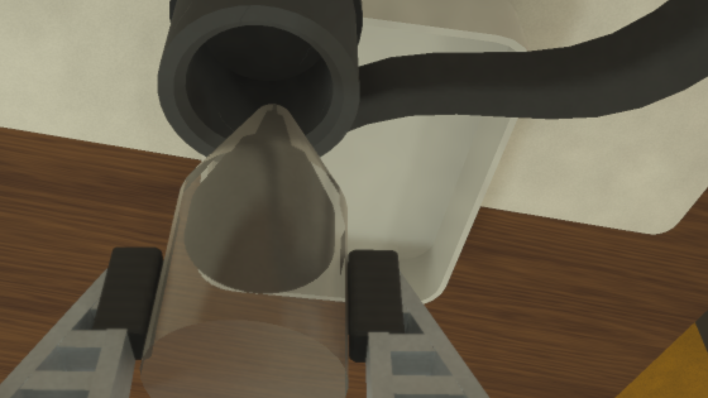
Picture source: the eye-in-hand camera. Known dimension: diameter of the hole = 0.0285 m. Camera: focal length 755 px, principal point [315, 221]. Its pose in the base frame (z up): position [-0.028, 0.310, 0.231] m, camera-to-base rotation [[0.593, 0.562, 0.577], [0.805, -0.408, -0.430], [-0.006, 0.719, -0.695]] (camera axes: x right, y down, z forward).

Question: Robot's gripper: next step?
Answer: Move the grasped sample tube 3.1 mm left. Then push it straight in.
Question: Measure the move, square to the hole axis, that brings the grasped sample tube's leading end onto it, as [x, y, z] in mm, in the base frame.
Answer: [-1.8, -2.5, 0.0]
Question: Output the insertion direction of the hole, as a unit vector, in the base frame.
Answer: [0.01, 0.00, -1.00]
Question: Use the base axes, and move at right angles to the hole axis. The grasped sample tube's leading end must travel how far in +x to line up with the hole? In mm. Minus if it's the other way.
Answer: -1.8
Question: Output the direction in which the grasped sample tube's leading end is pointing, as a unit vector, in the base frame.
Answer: [0.02, 0.01, -1.00]
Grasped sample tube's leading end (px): [273, 119]
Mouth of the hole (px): [258, 96]
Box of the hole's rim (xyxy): [184, 31, 332, 152]
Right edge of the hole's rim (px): [332, 103]
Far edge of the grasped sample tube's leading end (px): [271, 133]
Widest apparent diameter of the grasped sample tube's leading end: 37 px
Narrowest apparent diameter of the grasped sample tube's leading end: 29 px
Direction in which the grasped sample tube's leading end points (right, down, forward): [0.03, -0.71, 0.70]
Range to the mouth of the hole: 14.7 cm
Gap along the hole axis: 7.1 mm
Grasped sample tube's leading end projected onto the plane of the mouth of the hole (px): [275, 96]
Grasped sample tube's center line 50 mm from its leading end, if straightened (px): [256, 343]
